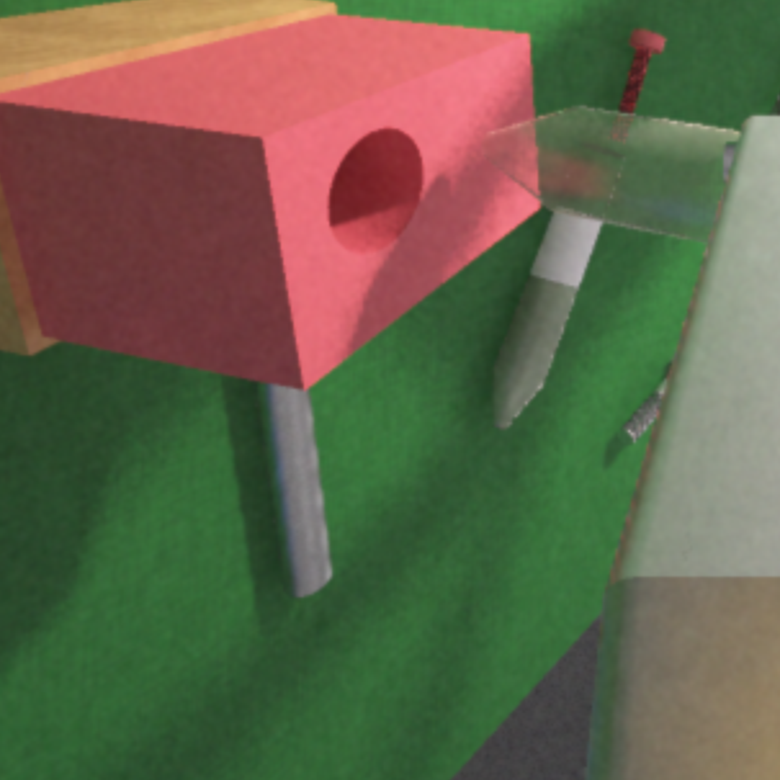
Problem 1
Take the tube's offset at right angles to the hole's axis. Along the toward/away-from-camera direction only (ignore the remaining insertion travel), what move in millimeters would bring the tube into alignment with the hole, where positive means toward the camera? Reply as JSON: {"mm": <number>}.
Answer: {"mm": 15.9}
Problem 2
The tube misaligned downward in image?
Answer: No
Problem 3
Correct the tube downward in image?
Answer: Yes
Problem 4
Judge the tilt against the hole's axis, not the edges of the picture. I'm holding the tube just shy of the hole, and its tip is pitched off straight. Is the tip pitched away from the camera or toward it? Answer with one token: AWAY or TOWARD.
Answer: AWAY
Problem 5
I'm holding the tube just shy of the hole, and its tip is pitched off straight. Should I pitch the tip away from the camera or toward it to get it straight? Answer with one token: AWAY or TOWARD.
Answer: TOWARD
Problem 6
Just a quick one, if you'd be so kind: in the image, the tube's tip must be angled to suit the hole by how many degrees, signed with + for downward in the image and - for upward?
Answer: +2°
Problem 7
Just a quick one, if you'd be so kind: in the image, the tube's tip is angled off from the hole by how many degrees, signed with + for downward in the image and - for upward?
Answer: -2°
